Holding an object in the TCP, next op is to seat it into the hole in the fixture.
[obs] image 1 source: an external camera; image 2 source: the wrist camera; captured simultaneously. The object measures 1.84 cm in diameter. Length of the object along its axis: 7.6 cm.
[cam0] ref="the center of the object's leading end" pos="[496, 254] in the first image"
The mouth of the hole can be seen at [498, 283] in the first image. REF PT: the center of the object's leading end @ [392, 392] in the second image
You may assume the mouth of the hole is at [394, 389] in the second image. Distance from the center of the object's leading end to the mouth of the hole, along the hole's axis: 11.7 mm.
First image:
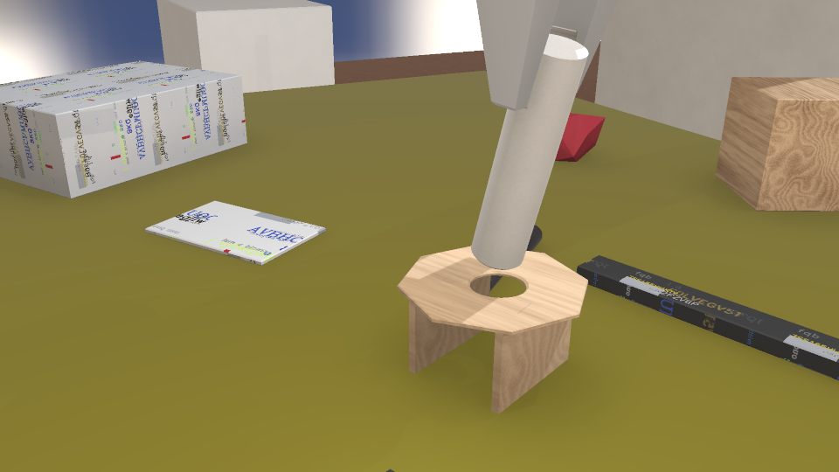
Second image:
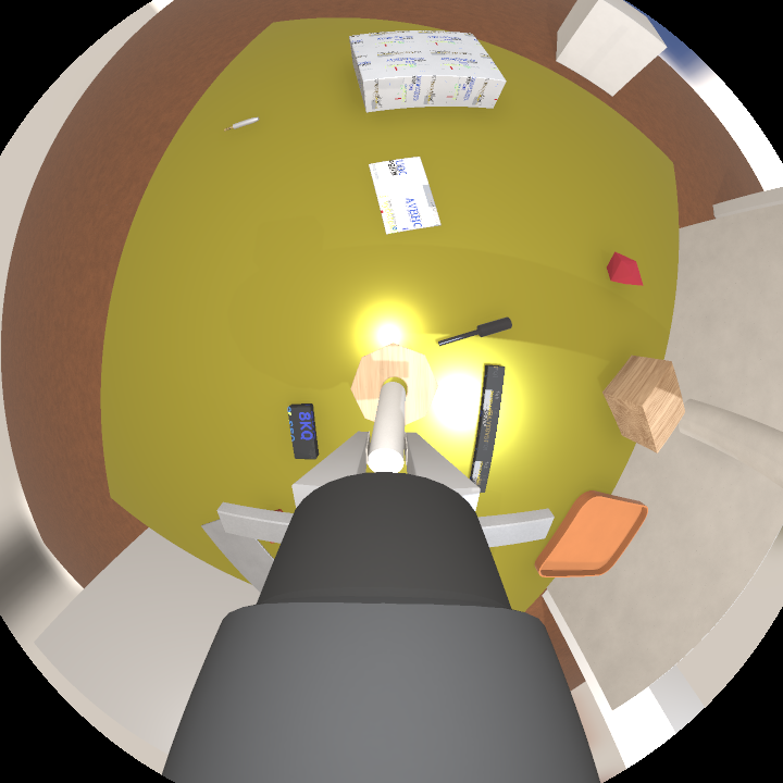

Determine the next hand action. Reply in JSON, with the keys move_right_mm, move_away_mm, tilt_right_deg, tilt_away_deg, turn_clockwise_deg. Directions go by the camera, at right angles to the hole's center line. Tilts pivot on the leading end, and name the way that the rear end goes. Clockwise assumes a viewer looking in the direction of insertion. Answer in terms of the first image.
{"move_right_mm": 1.0, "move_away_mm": 1.1, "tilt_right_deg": -11, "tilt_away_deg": 12, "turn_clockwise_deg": 0}
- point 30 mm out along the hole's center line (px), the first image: [502, 203]
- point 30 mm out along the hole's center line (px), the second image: [395, 398]
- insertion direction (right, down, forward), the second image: [0.00, -0.17, 0.98]
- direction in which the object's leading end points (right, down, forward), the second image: [0.06, -0.44, 0.90]
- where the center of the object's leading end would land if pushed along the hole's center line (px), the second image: [392, 389]
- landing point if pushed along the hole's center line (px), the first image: [495, 284]
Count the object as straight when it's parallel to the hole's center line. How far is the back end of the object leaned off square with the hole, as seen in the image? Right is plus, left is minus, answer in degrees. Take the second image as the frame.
-3°
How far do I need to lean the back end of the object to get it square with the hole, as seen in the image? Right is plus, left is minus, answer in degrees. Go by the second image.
3°
